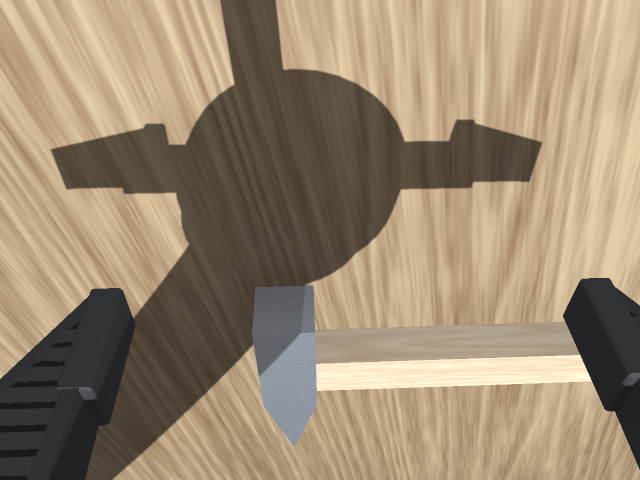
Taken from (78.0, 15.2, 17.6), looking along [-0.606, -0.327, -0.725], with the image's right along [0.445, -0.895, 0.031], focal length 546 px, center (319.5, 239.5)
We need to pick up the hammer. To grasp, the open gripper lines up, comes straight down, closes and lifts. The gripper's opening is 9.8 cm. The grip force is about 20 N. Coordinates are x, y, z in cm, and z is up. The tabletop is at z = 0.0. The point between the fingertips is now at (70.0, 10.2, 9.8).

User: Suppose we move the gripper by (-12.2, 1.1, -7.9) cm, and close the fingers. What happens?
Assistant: A finger hits the hammer on the way in.

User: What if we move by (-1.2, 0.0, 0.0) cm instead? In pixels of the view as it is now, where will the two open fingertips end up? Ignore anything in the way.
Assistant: (118, 336) and (534, 326)

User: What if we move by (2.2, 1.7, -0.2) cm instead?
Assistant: (70, 207) and (583, 198)

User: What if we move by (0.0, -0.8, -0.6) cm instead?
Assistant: (171, 297) and (587, 288)
